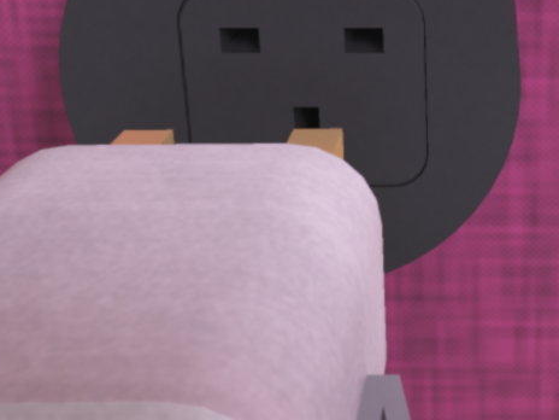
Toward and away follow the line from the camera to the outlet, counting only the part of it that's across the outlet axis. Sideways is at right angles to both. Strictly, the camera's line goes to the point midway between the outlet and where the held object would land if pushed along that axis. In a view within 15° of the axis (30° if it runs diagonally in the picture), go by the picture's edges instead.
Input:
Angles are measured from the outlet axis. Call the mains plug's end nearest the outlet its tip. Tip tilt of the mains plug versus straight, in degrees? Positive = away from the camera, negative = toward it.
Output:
+1.6°
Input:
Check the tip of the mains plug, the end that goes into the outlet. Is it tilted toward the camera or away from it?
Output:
Away from it
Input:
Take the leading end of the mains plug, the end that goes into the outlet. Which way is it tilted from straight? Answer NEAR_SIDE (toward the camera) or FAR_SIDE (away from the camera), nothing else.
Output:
FAR_SIDE
